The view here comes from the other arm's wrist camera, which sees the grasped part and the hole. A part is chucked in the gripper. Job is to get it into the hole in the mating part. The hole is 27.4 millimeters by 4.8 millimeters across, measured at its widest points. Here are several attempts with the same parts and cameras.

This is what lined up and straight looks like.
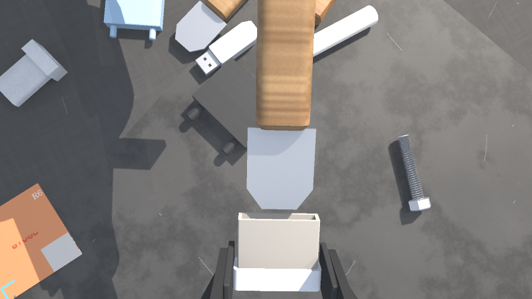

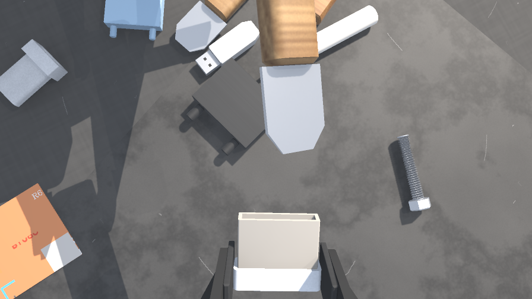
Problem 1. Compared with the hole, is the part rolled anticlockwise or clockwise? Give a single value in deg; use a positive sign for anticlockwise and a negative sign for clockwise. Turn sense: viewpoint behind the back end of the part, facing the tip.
29
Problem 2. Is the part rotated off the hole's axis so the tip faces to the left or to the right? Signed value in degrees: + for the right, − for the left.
7
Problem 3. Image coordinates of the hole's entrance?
x=278, y=216
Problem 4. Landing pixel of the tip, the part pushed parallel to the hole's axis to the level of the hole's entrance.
x=295, y=217
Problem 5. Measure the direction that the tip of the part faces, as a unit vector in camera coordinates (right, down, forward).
[0.09, 0.99, 0.13]

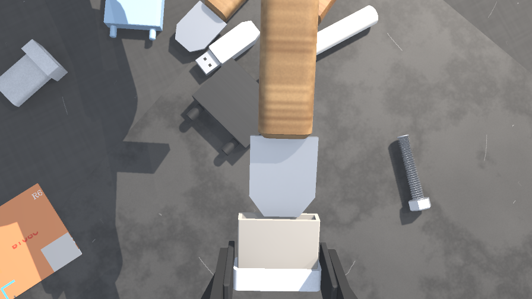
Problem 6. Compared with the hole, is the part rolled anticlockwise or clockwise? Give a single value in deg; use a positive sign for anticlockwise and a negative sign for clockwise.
0
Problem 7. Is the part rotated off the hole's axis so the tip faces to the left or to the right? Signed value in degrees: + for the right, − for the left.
0
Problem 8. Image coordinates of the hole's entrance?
x=278, y=216
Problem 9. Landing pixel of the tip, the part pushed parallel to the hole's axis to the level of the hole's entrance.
x=281, y=216
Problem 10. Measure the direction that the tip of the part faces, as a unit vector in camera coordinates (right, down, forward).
[-0.03, 0.98, 0.22]

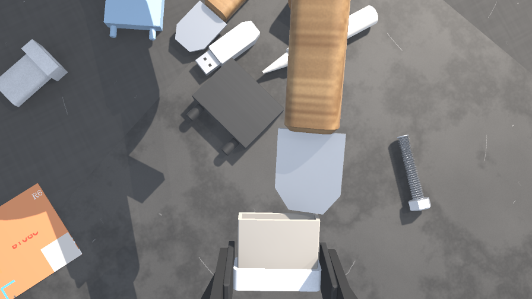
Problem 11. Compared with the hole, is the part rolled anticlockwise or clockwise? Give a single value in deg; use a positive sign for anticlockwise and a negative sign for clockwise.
-17
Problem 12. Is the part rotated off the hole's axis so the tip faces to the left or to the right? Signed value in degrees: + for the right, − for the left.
-1
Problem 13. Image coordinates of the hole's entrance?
x=278, y=216
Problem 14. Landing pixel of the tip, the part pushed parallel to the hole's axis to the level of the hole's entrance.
x=305, y=217
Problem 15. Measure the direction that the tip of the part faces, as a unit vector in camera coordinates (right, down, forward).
[-0.05, 0.98, 0.20]

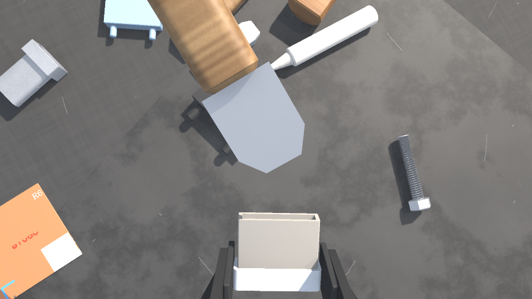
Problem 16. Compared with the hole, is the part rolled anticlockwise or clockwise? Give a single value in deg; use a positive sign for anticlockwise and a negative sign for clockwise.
-3
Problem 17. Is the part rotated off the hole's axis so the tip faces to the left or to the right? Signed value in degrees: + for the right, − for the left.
32
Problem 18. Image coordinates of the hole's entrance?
x=278, y=216
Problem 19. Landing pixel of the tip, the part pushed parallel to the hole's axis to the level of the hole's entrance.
x=281, y=233
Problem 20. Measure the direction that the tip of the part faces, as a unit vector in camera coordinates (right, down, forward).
[0.51, 0.84, 0.20]

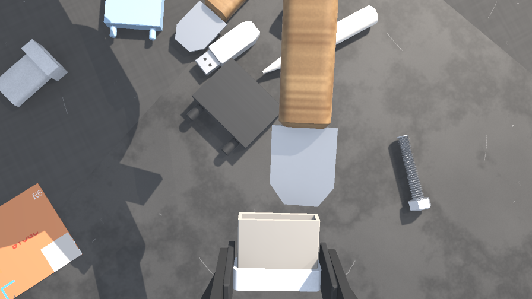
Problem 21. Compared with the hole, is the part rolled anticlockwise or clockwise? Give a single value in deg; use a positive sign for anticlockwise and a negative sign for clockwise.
-10
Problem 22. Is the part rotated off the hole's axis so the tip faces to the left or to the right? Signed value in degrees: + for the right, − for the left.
0
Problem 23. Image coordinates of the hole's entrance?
x=278, y=216
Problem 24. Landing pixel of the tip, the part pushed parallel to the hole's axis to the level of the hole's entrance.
x=300, y=212
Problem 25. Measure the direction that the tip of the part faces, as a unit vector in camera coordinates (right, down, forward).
[-0.03, 0.98, 0.17]

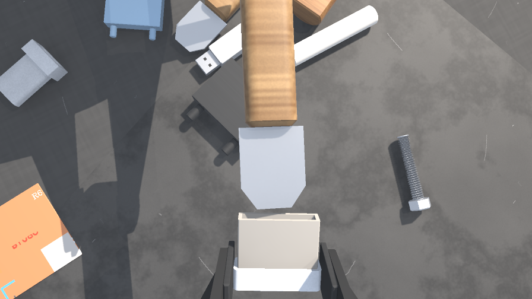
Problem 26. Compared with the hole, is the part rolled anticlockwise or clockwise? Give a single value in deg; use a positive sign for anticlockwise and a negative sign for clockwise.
6
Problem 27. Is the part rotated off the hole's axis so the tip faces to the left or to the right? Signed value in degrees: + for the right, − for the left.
4
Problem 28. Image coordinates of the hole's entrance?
x=278, y=216
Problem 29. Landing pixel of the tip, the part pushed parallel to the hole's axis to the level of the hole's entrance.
x=274, y=215
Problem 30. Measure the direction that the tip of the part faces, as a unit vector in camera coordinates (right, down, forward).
[0.04, 1.00, 0.00]

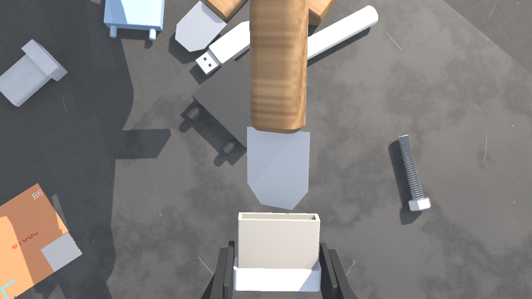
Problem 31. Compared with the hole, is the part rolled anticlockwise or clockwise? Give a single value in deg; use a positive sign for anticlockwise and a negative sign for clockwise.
-26
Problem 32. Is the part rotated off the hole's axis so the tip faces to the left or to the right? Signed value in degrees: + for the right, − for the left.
1
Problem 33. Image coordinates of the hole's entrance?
x=278, y=216
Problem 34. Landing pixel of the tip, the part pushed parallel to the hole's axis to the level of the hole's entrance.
x=276, y=211
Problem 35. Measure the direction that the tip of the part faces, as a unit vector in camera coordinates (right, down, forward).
[0.00, 0.96, 0.27]
